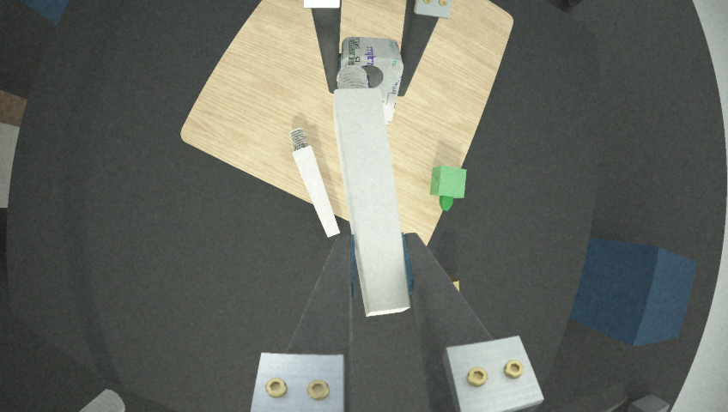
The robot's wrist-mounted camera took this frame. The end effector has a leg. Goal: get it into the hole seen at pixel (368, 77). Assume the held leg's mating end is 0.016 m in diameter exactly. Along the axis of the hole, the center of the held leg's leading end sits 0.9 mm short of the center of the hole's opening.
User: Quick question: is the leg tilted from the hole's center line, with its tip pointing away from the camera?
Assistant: no

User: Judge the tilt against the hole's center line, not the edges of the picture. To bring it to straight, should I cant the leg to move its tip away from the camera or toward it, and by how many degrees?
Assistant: Tip away from the camera, 3°

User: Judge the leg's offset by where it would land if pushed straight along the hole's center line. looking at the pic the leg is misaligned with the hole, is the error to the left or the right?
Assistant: to the left

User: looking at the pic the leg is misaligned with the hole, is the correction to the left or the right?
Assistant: to the right

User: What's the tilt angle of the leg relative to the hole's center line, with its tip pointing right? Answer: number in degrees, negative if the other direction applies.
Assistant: -5

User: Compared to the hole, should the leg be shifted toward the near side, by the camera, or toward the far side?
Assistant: Toward the far side, 2.0 mm.

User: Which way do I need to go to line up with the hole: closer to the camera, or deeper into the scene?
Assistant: Deeper into the scene.

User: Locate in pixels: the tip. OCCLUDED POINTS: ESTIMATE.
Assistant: [351, 76]

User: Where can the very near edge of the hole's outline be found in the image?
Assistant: [367, 65]

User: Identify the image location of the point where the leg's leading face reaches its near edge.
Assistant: [350, 65]

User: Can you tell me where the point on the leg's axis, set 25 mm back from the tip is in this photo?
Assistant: [356, 108]

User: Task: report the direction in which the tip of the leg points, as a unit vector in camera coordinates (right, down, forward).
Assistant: [-0.13, -0.89, 0.43]

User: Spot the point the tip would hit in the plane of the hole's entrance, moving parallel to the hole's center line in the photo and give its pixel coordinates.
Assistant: [351, 75]
